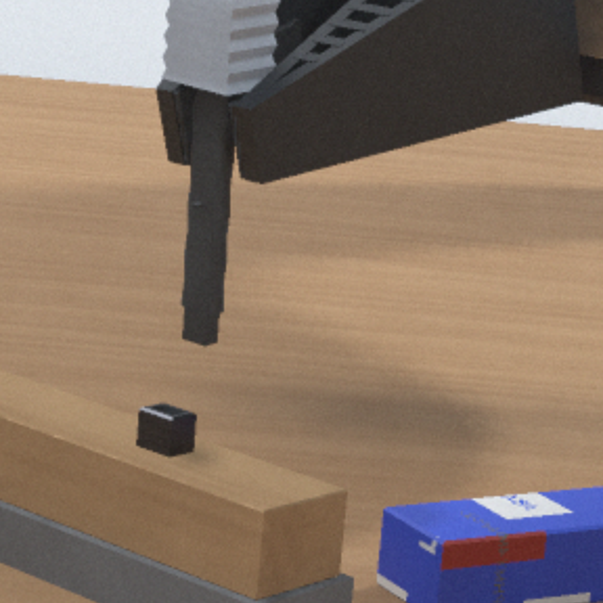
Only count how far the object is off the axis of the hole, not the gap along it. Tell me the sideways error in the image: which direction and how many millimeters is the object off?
Right, 4.4 mm

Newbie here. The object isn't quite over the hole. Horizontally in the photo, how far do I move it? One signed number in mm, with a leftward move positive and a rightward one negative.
+4.4 mm

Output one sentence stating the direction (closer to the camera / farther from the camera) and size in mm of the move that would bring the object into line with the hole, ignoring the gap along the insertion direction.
Move it 4.8 mm closer to the camera.

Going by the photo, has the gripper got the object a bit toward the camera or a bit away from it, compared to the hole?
A bit away from the camera, 4.8 mm.

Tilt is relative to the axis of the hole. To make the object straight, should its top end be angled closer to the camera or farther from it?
It should be angled farther from the camera.

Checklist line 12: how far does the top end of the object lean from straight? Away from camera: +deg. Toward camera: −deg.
-4°

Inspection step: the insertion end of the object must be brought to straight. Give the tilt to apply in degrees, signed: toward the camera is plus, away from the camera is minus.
4°
